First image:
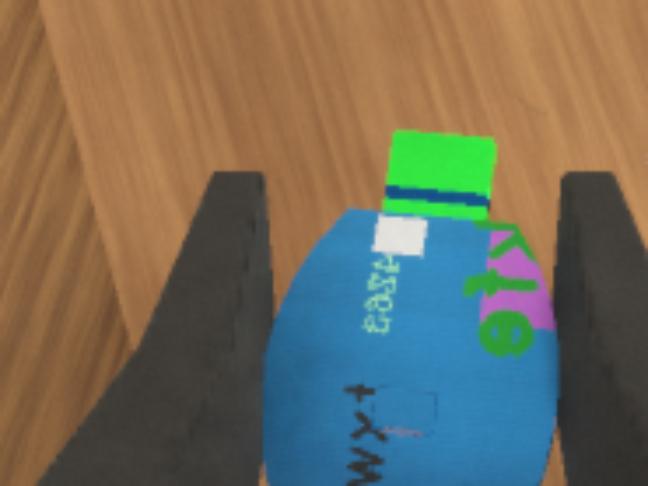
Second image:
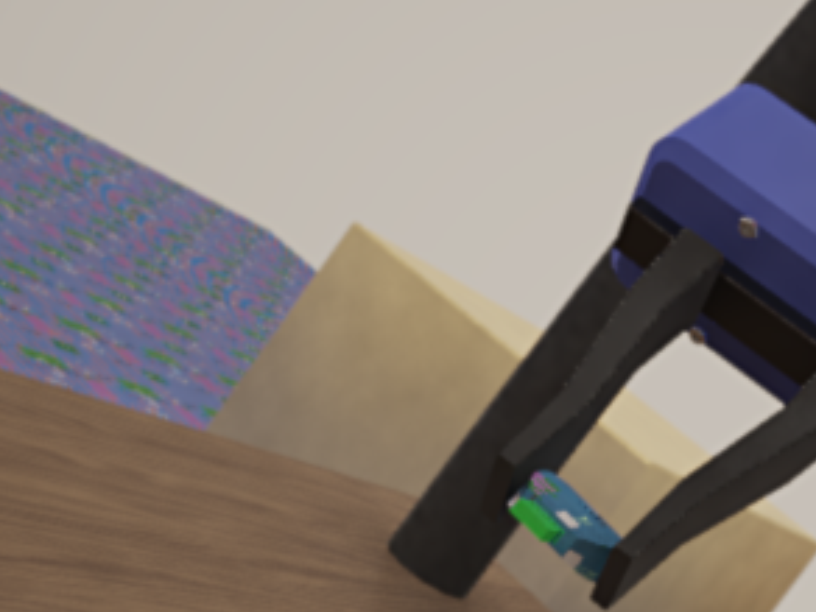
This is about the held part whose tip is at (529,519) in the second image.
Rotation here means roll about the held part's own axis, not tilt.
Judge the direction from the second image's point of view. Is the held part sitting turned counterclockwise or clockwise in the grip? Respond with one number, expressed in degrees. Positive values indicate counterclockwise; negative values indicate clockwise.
-5
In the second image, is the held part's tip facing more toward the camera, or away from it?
Toward
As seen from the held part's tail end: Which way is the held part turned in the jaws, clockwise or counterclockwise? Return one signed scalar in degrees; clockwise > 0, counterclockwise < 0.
-5
